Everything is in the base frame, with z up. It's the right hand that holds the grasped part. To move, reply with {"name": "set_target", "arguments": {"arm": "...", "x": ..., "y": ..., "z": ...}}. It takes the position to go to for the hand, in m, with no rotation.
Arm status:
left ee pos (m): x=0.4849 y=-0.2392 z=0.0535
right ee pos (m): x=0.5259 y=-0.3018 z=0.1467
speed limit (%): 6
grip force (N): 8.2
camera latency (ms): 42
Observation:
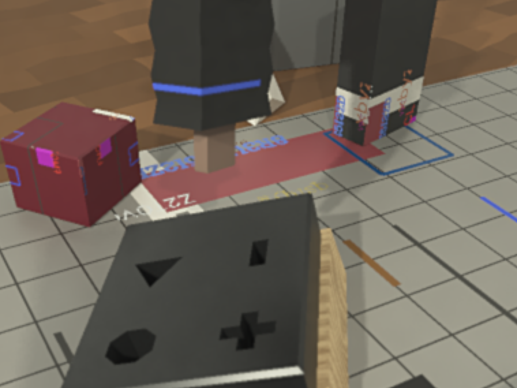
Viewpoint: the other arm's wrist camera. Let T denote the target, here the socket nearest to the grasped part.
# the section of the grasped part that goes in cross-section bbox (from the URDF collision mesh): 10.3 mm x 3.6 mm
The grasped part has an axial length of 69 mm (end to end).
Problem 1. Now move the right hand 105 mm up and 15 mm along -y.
{"name": "set_target", "arguments": {"arm": "right", "x": 0.5259, "y": -0.3168, "z": 0.2517}}
